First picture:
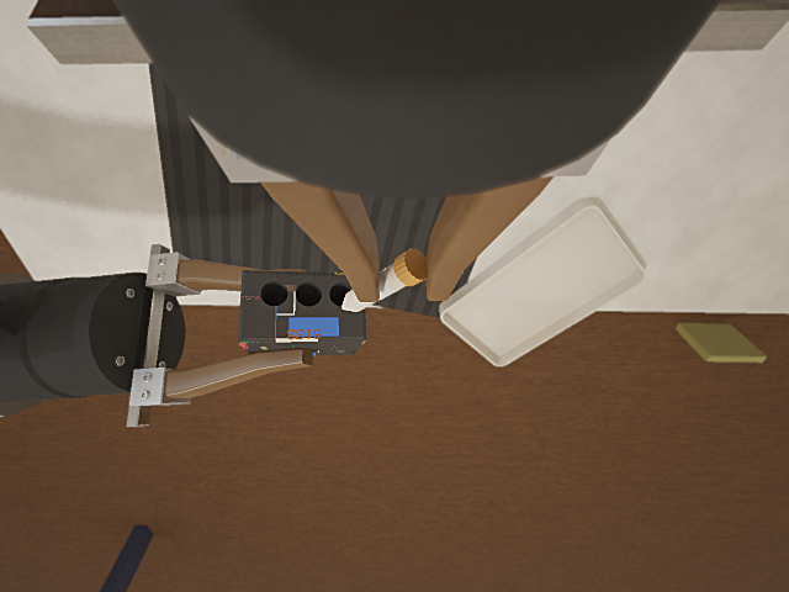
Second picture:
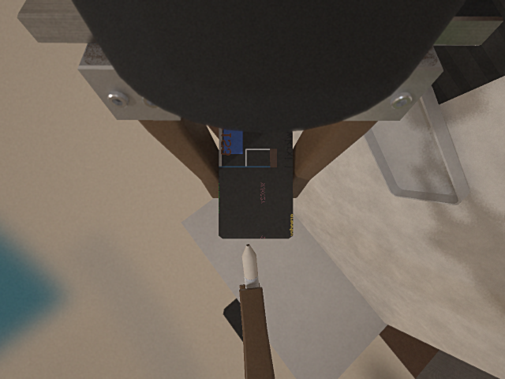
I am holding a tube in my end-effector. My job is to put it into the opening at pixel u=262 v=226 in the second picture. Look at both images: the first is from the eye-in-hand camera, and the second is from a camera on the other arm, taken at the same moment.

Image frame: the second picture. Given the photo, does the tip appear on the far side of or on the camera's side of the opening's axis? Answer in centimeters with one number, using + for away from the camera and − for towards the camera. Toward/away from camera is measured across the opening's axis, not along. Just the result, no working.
-0.1
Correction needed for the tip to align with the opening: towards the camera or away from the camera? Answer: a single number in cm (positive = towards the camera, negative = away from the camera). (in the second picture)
-0.1
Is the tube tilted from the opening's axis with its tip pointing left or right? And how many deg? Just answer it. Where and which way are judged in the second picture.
4 degrees left
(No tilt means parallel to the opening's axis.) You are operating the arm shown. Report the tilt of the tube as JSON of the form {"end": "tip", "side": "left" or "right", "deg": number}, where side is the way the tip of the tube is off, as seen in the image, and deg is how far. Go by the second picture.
{"end": "tip", "side": "left", "deg": 4}
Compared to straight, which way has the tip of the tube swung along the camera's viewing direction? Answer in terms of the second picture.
Toward the camera
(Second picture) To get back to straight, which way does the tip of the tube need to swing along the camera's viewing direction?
Away from the camera
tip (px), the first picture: (344, 307)
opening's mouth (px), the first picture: (342, 294)
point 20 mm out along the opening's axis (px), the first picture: (346, 280)
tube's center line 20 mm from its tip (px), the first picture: (371, 291)
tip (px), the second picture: (248, 245)
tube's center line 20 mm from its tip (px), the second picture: (250, 270)
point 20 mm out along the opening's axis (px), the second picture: (262, 260)
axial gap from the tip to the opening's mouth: 1.1 cm
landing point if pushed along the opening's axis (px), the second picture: (248, 226)
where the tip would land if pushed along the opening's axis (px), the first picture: (341, 313)
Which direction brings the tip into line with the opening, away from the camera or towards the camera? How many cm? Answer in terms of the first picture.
0.8 cm away
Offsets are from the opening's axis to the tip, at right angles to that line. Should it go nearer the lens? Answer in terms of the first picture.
No
